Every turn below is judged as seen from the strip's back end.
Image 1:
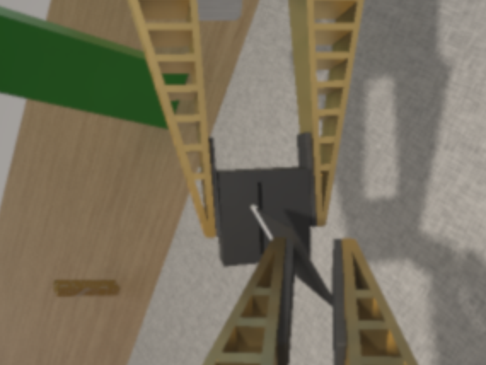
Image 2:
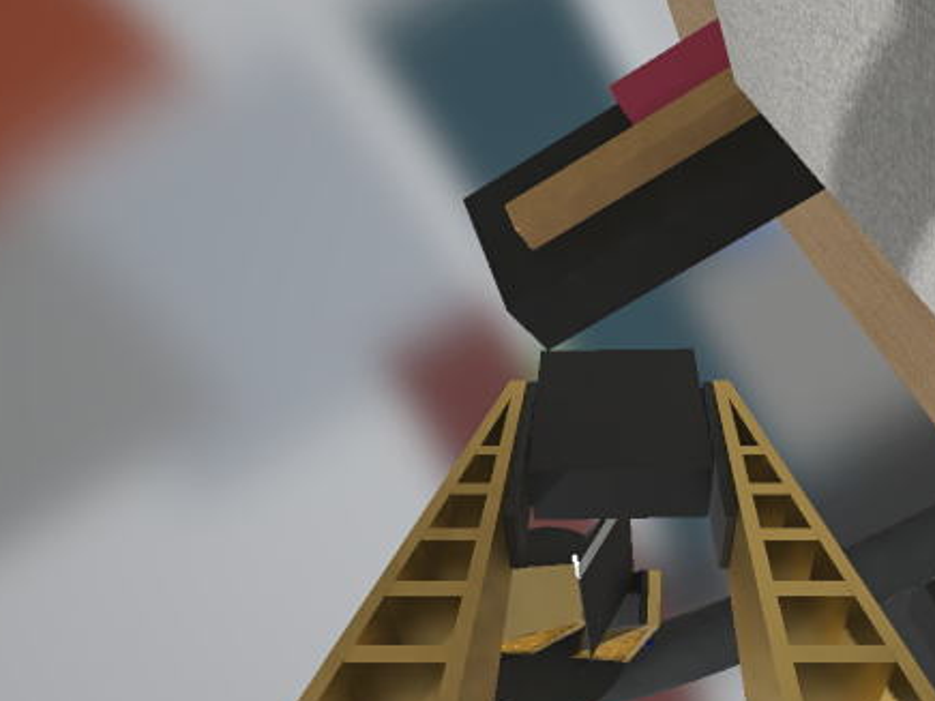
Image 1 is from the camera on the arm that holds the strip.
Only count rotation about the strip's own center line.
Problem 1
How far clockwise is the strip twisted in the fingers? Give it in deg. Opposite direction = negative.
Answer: -31
